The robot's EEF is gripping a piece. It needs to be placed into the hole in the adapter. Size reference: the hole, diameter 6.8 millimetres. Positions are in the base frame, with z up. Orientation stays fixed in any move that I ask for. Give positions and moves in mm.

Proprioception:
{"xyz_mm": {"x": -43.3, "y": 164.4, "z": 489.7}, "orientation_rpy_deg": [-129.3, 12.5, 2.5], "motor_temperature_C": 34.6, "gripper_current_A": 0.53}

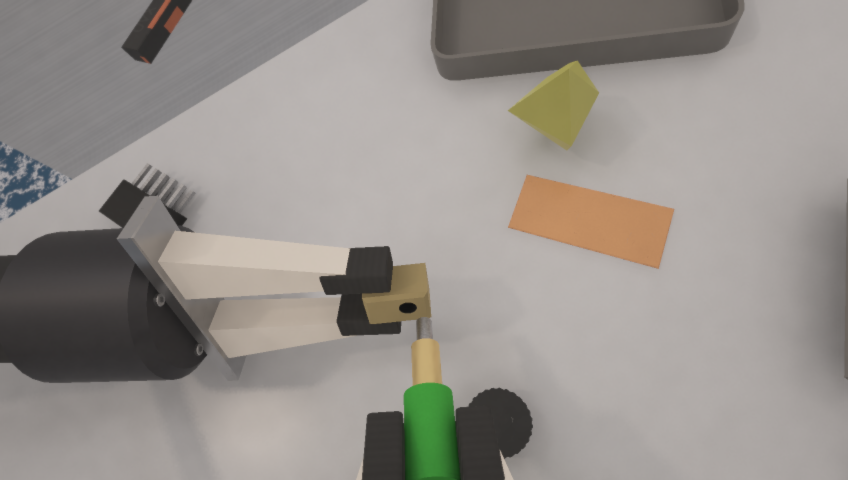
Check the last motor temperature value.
34.6 C
